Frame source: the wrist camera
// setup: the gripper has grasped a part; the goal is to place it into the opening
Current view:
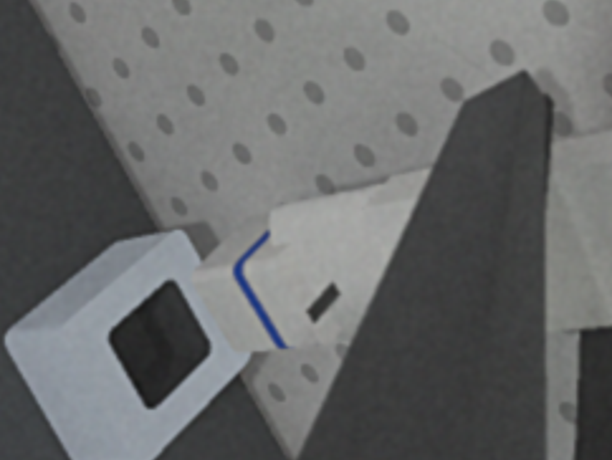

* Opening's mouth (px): [161, 342]
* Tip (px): [243, 283]
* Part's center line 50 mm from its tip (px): [583, 232]
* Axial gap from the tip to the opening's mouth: 20.2 mm
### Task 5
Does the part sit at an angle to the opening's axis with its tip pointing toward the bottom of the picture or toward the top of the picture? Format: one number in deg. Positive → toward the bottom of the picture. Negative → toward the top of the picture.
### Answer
0
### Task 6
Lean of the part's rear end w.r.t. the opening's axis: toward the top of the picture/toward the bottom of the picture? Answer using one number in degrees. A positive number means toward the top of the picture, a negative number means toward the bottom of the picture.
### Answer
0
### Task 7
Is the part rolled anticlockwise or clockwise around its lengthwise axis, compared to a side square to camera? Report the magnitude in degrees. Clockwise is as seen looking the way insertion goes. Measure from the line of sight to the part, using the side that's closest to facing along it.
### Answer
Anticlockwise, 33°
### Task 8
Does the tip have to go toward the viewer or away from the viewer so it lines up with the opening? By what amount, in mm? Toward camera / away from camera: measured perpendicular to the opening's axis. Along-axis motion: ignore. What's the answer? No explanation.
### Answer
Away, 2.5 mm
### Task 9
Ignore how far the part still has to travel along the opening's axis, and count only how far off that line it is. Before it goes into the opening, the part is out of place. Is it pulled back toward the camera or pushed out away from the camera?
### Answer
Pulled back
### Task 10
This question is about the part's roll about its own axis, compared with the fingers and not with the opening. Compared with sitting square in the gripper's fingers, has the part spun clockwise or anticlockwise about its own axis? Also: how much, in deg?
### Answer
Clockwise, 8°
